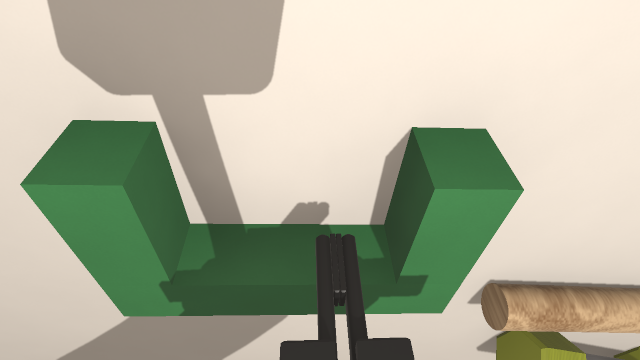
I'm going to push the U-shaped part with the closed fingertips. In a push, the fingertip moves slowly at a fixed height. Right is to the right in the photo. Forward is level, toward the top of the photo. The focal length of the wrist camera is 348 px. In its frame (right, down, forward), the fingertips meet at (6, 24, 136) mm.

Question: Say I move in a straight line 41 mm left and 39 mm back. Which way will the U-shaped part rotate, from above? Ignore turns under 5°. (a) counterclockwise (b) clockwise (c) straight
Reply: c
